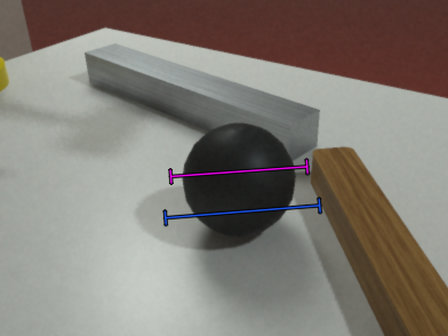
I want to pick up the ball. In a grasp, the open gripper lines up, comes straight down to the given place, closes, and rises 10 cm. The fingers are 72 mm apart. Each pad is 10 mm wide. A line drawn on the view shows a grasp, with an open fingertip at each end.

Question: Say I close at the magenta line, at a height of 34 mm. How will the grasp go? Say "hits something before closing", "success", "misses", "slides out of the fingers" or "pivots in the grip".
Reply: success
